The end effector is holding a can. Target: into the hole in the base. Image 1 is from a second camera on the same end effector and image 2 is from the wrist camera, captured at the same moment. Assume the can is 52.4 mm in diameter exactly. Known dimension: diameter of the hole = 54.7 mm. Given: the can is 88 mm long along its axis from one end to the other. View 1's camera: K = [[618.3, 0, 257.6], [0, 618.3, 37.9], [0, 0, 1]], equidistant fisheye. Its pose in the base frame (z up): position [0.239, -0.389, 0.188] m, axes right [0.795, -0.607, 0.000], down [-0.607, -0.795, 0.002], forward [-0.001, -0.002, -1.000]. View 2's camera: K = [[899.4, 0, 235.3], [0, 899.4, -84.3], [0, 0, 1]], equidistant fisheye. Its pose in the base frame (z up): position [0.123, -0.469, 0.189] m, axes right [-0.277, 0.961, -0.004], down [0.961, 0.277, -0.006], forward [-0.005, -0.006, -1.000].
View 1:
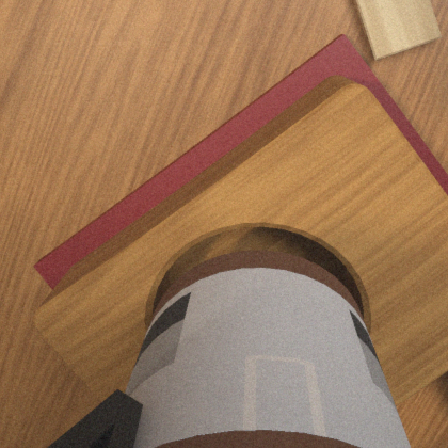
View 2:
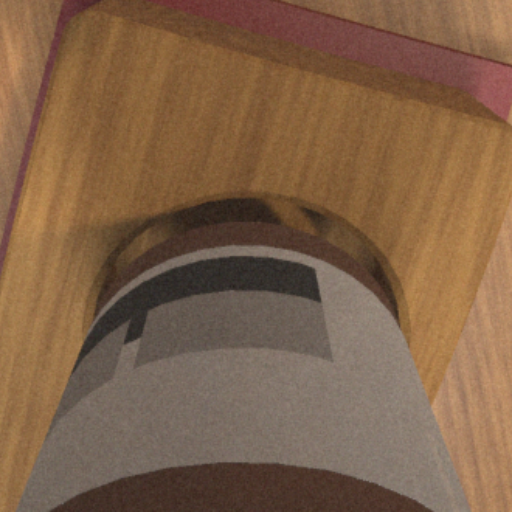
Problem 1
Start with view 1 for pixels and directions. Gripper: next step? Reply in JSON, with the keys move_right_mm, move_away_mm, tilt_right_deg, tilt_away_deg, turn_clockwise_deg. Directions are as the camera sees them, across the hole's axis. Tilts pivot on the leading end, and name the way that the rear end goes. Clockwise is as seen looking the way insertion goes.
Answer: {"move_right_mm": 0.1, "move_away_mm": -0.7, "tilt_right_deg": 0, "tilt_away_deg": -1, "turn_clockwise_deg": 0}
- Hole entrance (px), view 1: (258, 328)
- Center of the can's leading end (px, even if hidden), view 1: (257, 344)
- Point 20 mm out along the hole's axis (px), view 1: (258, 366)
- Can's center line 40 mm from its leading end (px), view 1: (257, 443)
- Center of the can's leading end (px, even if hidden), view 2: (244, 361)
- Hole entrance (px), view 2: (246, 344)
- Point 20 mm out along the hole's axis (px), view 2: (247, 400)
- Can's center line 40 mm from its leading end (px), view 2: (243, 498)
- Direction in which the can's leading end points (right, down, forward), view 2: [0.01, 0.01, 1.00]
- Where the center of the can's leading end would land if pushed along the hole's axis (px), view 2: (244, 341)
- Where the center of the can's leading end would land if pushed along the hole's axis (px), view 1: (257, 330)
